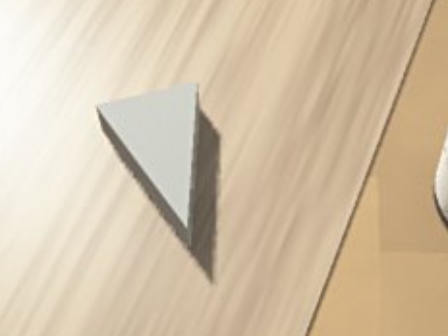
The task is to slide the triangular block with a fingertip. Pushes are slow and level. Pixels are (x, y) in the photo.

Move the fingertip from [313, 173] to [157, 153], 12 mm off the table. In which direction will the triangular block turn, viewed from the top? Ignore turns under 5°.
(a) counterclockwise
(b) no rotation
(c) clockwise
c

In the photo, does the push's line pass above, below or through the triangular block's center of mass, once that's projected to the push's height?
Below it
